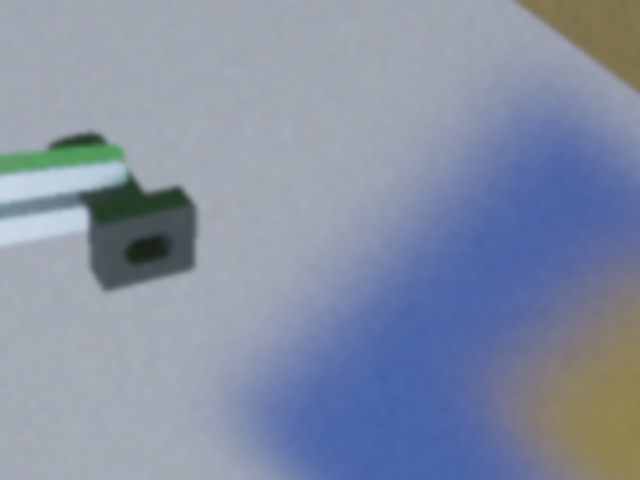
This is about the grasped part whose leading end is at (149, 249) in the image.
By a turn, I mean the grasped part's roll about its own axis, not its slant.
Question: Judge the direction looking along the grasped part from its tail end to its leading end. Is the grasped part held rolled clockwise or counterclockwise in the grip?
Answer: counterclockwise
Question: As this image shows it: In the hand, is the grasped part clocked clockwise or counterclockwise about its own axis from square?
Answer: clockwise
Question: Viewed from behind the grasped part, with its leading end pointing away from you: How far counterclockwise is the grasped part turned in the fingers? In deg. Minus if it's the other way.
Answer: 7
